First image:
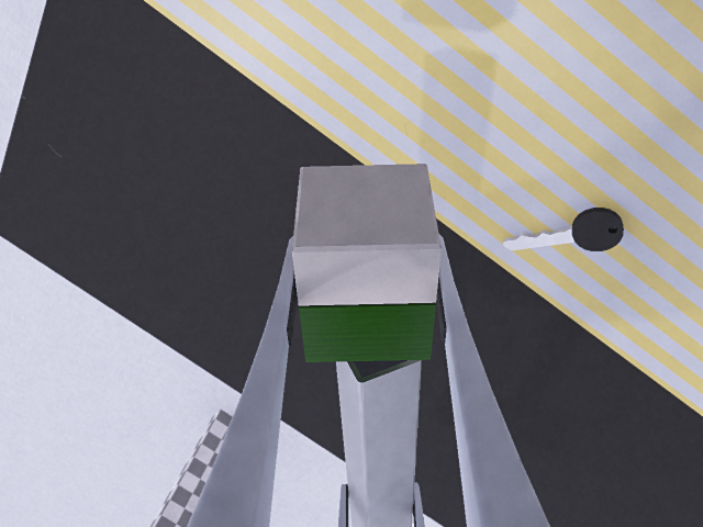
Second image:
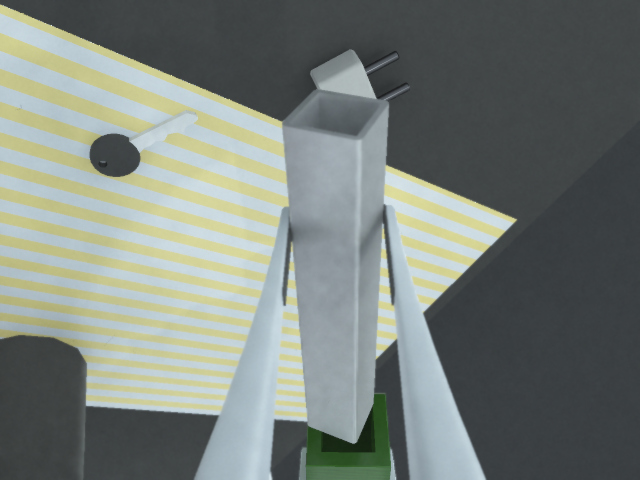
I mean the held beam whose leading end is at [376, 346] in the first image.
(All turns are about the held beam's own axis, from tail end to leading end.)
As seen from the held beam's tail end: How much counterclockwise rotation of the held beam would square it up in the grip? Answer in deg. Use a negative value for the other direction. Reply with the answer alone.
23
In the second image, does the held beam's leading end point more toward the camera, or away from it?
away
